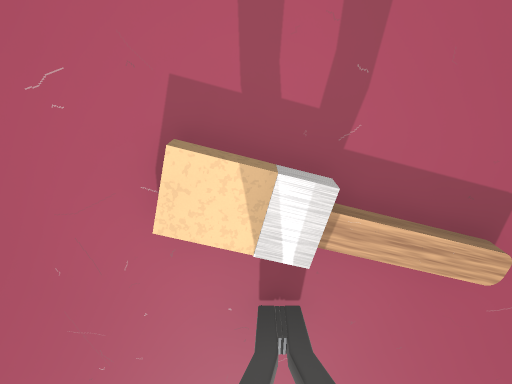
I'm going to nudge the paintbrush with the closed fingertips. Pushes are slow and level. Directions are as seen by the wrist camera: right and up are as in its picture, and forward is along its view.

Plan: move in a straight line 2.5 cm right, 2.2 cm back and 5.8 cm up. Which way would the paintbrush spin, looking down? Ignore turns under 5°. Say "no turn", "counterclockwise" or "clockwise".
counterclockwise

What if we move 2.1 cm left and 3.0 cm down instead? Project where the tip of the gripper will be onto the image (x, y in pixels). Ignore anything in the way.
(238, 373)

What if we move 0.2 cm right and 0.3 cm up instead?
(283, 307)
